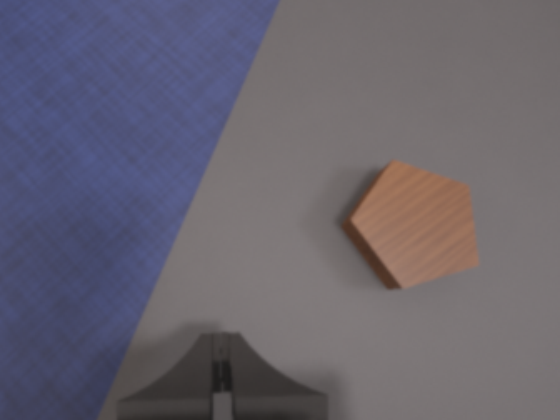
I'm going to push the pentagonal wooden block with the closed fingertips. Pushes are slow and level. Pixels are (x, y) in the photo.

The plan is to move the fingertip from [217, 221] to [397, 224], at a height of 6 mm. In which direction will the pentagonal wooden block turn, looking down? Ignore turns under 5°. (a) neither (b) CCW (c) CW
a

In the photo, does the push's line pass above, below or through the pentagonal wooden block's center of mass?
Through it

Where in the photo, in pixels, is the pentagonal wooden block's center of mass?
[410, 225]

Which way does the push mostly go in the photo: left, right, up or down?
right
